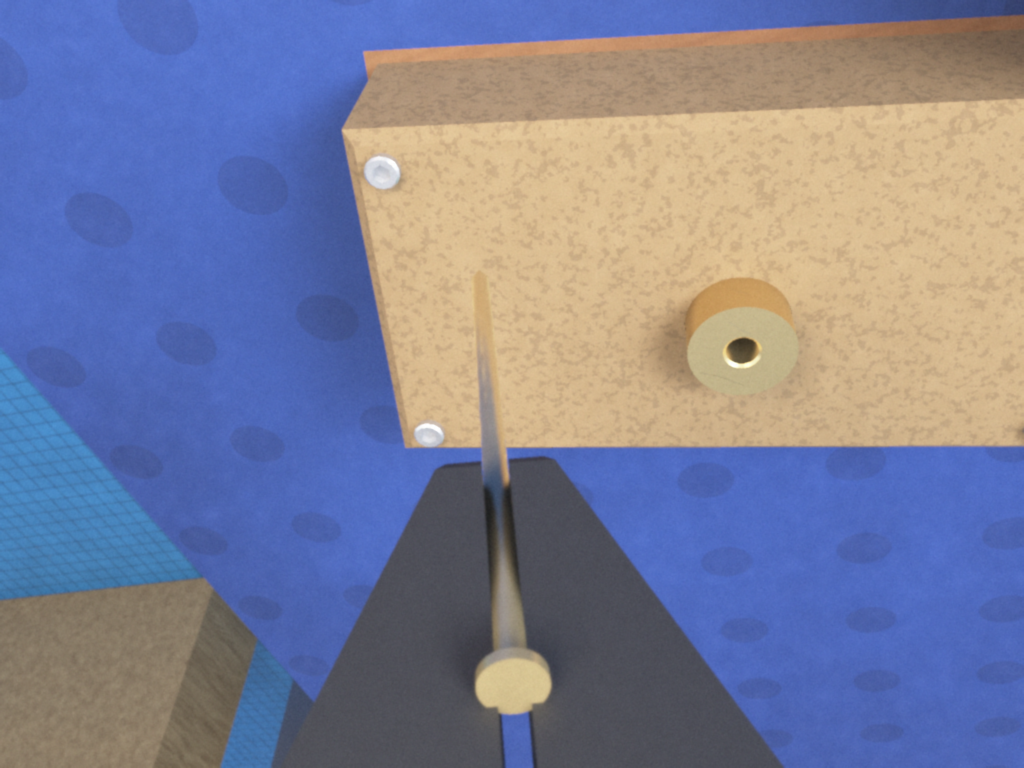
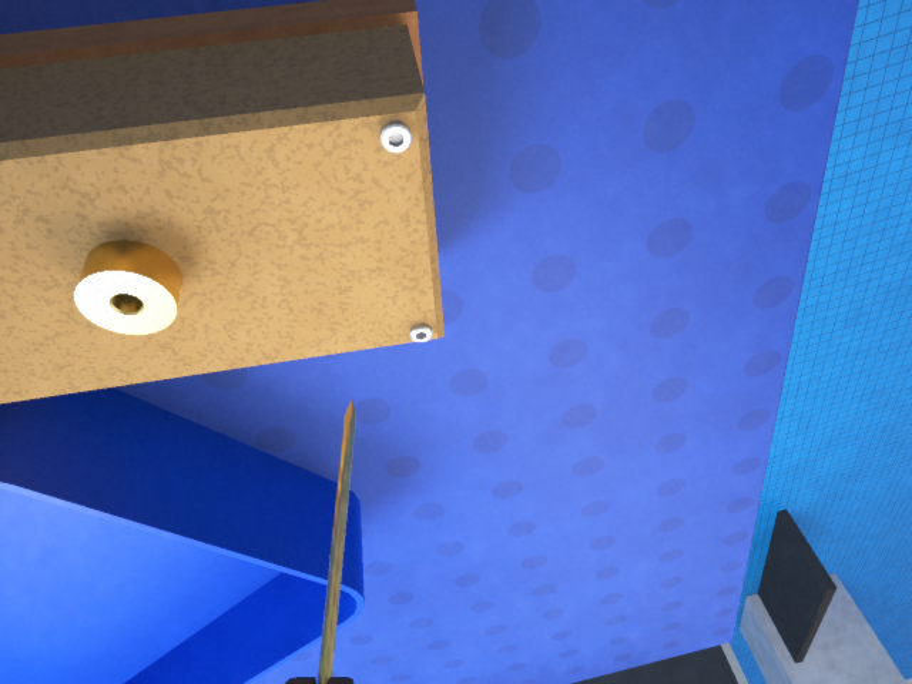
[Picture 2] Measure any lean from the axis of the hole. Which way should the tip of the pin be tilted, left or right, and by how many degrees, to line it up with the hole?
Left, 6 degrees
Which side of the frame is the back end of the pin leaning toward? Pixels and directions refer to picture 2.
Left
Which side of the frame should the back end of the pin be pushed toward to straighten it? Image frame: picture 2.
Right
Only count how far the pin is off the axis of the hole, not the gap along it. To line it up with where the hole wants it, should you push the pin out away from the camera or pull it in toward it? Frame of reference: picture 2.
Pull in
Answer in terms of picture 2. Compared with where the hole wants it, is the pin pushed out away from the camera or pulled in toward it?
Pushed out
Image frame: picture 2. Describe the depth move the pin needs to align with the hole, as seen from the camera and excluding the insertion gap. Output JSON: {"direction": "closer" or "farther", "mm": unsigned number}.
{"direction": "closer", "mm": 8.9}
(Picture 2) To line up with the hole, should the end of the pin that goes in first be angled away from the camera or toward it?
away
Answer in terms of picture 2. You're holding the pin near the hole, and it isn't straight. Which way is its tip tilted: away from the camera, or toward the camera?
toward
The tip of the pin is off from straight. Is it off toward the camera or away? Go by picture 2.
toward
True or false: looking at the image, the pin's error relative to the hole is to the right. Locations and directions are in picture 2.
True
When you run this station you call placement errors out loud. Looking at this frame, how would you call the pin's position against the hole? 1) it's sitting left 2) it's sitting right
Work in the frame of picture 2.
2
